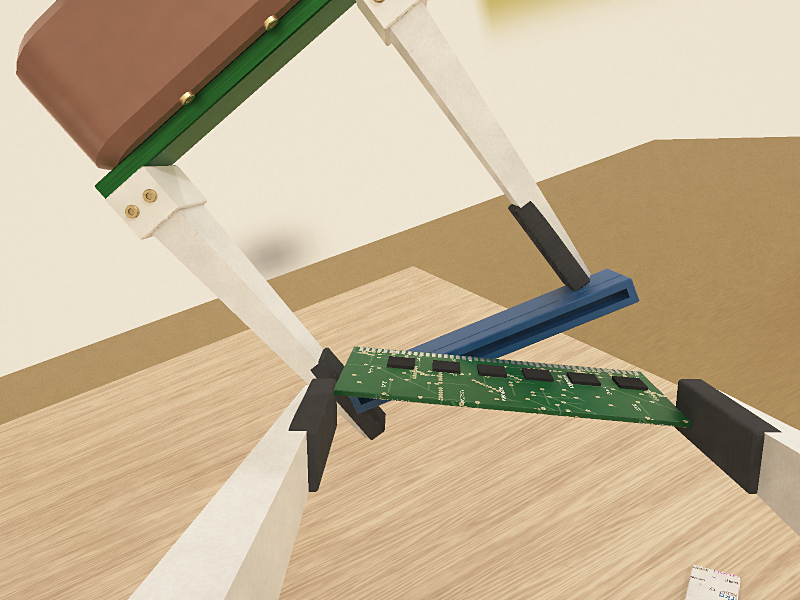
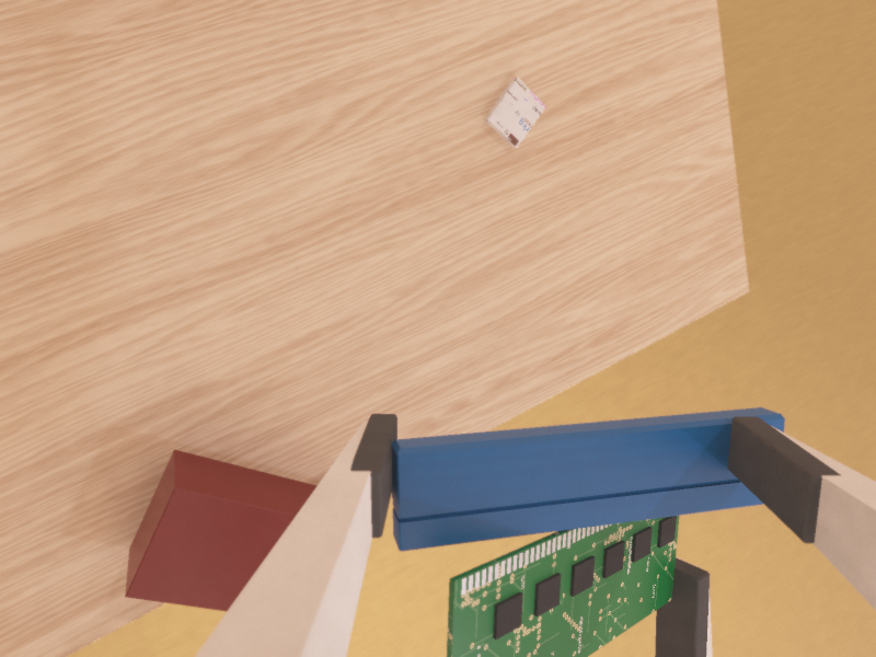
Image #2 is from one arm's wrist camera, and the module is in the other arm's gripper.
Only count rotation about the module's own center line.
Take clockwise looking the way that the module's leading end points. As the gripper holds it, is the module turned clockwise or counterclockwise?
Clockwise

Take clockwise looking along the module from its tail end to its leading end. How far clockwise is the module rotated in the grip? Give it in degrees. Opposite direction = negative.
4

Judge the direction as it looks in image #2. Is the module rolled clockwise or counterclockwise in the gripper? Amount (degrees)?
4° counterclockwise
